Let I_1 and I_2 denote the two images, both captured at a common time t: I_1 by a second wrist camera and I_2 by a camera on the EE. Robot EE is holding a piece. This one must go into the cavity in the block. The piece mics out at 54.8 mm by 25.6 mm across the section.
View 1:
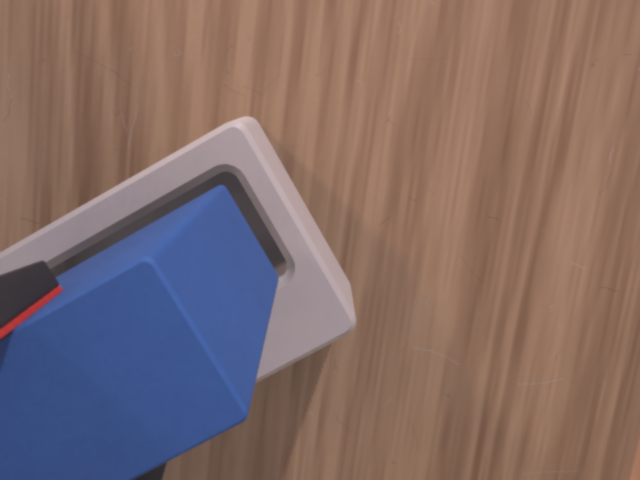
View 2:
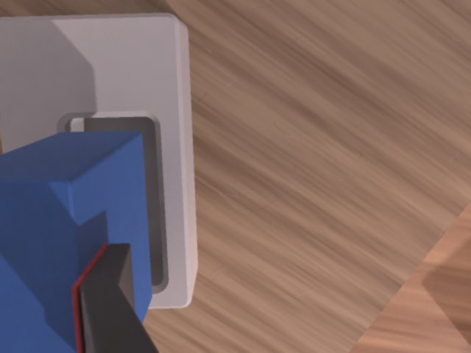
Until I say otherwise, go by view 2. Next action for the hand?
It's lined up and straight, so push it straight in.
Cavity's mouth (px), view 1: [157, 278]
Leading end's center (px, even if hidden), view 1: [149, 289]
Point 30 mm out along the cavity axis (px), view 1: [124, 316]
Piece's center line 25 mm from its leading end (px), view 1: [118, 324]
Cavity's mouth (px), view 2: [114, 206]
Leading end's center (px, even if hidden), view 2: [106, 218]
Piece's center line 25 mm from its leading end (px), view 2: [83, 245]
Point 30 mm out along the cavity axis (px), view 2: [89, 234]
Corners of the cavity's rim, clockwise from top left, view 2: [61, 119], [153, 116], [163, 288], [77, 290]
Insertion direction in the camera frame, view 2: [0.00, -0.21, 0.98]
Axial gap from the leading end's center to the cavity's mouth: 11.4 mm
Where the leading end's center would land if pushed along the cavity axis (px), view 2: [114, 209]
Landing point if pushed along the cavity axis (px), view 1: [160, 276]
